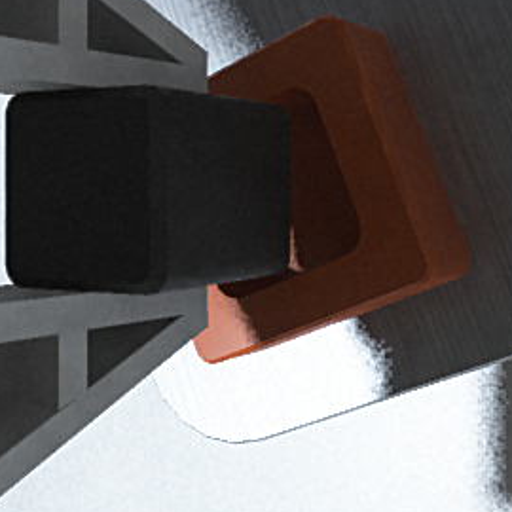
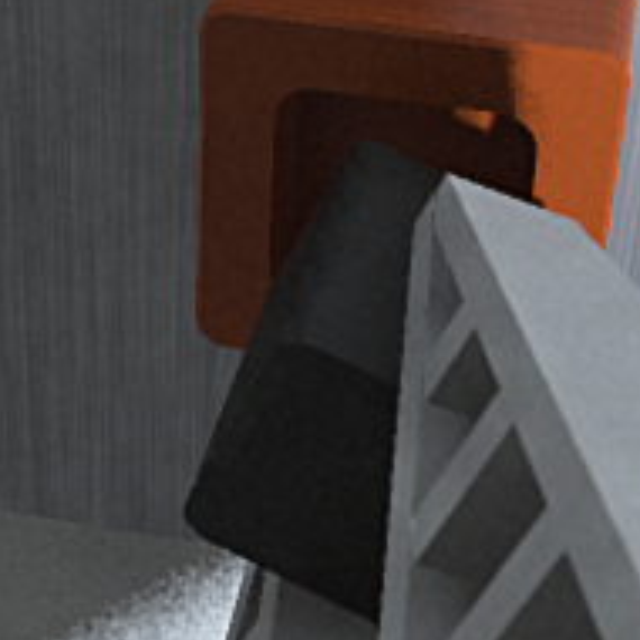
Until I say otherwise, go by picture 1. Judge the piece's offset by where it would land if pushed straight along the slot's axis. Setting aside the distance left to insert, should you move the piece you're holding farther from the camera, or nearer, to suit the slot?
Nearer
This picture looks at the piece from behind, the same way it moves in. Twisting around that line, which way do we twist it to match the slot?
Counterclockwise.
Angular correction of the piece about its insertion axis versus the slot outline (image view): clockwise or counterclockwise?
counterclockwise
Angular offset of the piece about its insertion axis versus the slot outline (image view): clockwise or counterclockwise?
clockwise
